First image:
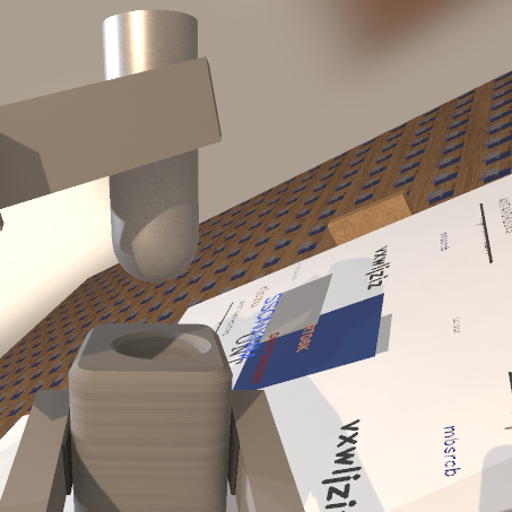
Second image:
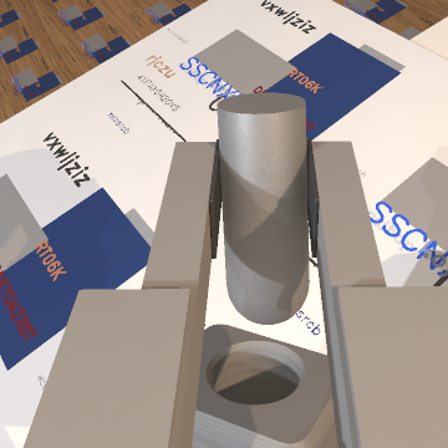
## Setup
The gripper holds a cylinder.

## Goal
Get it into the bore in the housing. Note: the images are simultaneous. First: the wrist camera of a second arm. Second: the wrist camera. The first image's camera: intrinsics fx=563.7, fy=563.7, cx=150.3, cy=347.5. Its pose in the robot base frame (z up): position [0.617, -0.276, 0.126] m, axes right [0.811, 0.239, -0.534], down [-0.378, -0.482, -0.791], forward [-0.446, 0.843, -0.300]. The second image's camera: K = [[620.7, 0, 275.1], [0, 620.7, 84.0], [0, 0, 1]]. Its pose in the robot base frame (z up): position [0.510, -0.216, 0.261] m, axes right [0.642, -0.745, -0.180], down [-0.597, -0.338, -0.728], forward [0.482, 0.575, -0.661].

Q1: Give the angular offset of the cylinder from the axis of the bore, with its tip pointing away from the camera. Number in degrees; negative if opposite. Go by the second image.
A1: 1

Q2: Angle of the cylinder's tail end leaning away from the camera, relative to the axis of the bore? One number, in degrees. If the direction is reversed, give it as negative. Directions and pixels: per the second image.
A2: -1

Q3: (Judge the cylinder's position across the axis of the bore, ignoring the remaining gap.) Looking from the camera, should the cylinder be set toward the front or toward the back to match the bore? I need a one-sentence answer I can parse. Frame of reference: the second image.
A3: It should be set toward the back.

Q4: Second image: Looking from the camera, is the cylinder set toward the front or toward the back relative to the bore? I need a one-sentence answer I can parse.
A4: It is set toward the front.

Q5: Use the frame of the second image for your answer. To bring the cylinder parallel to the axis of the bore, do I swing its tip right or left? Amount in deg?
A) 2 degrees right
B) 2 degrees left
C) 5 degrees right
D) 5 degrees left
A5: B

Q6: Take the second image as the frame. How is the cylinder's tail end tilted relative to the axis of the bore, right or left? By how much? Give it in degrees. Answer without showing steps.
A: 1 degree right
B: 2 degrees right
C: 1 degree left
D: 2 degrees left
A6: D

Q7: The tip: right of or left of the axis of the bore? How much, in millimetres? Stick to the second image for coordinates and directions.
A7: 4.1 mm right
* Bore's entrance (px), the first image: [161, 344]
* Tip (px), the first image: [156, 281]
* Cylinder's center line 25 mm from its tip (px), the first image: [153, 188]
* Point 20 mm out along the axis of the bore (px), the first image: [161, 277]
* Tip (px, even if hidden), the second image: [269, 317]
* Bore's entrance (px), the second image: [255, 370]
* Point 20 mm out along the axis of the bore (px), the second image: [255, 309]
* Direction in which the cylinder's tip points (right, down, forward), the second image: [0.03, 0.98, 0.21]
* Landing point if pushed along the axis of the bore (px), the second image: [269, 378]
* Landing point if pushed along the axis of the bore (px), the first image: [155, 349]
